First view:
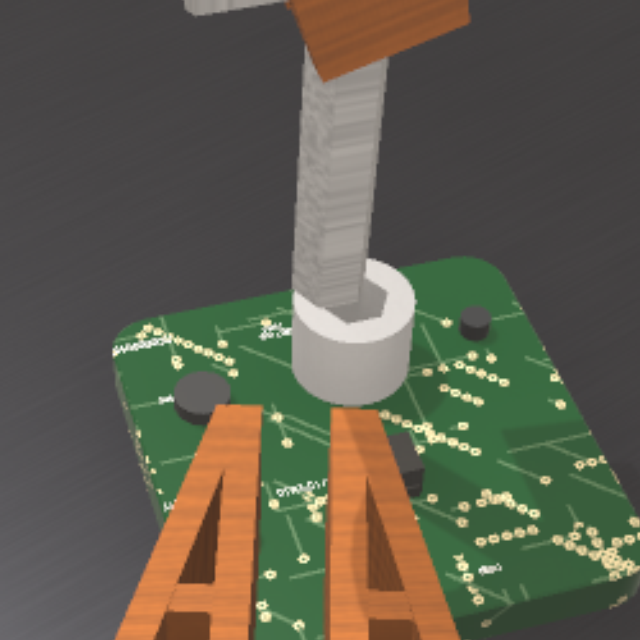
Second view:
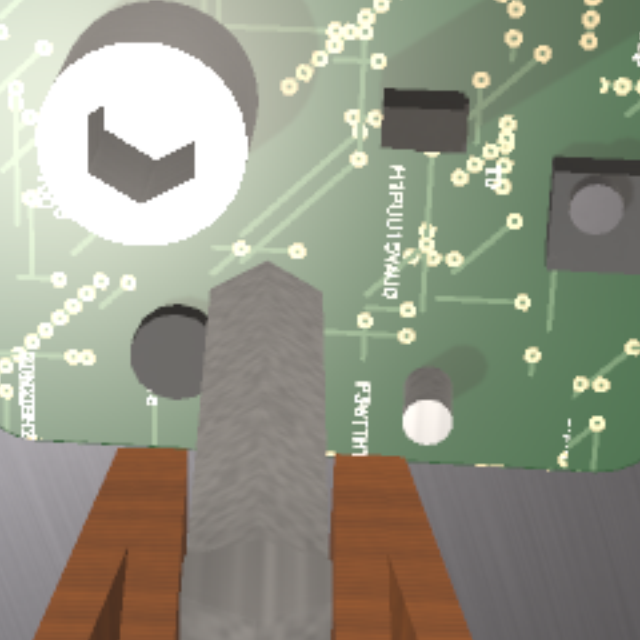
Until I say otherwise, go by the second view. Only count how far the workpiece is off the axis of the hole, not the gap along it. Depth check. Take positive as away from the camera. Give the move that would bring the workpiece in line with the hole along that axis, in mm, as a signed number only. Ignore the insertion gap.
-4.6
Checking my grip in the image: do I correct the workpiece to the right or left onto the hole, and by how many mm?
Left, 11.4 mm
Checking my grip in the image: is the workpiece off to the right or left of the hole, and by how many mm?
Right, 11.4 mm
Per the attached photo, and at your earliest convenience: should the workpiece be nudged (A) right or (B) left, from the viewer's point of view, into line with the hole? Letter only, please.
B
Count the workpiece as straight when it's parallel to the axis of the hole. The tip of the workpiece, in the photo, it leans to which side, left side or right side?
left
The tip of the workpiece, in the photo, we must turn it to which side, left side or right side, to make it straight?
right
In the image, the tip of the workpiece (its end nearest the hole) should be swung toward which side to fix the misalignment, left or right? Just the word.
right
